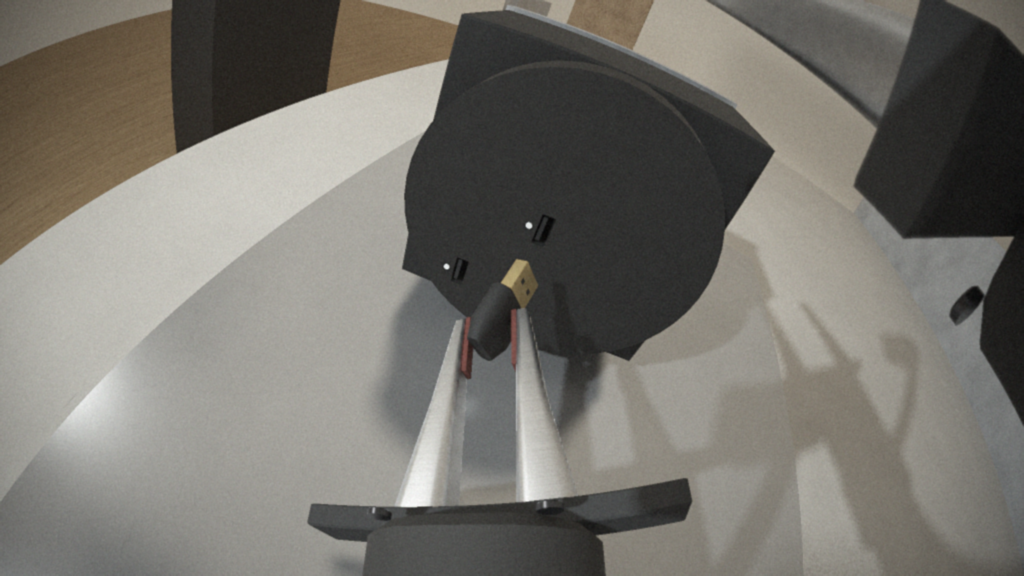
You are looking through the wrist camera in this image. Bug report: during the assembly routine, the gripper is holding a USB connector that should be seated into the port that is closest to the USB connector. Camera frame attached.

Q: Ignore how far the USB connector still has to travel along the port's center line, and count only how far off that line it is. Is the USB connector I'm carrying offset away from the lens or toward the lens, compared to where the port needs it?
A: It's offset away from the lens.
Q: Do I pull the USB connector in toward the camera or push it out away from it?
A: Pull it in toward the camera, 7 mm.
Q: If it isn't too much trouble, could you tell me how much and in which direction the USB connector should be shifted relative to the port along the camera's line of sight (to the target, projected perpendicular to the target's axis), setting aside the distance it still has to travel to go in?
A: 7 mm toward the camera
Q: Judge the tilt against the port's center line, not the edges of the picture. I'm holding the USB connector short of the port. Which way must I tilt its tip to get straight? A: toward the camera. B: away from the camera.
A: B
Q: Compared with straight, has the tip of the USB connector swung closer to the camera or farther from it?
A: closer
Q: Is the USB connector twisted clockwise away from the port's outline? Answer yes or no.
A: No
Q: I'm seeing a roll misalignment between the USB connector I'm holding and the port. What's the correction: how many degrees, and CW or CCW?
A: 31.6° CW
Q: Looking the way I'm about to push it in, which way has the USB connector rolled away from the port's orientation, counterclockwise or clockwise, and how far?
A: Counterclockwise, 31.6°.
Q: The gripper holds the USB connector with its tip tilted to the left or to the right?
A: The tip is tilted to the right.
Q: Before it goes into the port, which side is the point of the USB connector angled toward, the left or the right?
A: It's angled toward the right.
